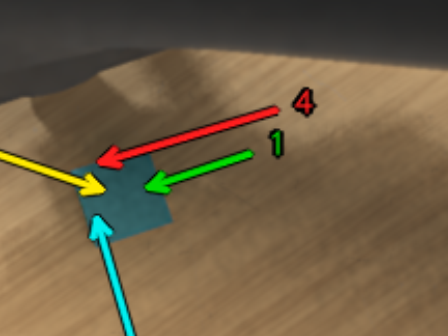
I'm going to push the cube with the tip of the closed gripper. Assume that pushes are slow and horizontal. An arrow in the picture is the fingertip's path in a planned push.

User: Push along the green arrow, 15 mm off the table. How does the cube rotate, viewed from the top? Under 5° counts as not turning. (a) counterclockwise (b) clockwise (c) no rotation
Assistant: c
